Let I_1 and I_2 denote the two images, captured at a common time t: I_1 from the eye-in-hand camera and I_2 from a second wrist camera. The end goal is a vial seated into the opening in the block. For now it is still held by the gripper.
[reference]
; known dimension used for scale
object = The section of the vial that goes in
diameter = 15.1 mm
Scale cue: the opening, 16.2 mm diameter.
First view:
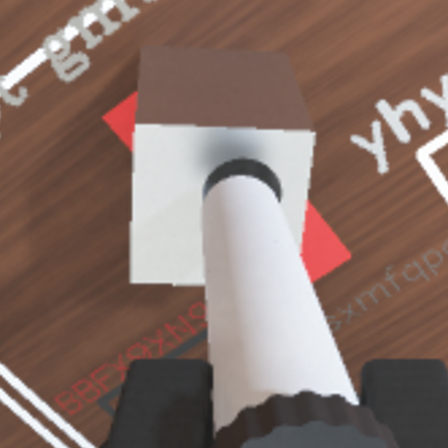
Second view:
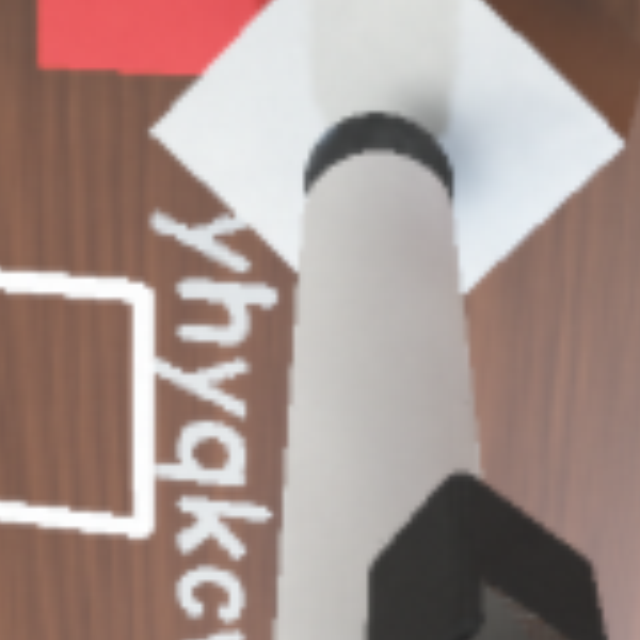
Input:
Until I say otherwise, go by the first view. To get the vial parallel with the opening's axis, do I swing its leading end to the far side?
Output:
No
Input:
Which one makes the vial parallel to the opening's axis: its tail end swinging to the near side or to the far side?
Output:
Far side
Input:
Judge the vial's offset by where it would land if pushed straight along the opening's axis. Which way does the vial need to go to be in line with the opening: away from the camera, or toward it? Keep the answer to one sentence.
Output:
It needs to go away from the camera.
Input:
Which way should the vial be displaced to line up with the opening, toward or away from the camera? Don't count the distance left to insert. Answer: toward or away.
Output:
away
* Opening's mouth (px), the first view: (242, 194)
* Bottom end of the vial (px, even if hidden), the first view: (240, 213)
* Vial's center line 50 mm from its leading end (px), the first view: (259, 300)
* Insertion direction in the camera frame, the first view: [-0.11, -0.52, 0.84]
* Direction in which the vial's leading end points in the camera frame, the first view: [-0.10, -0.31, 0.95]
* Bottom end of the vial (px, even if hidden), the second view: (378, 218)
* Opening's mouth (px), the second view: (378, 186)
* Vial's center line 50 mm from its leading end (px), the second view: (383, 481)
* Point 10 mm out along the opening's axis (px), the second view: (360, 211)
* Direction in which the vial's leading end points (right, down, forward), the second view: [-0.02, -0.60, 0.80]
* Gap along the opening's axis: 11.4 mm
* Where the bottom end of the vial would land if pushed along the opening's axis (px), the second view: (398, 189)
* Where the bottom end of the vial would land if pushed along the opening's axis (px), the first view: (236, 187)
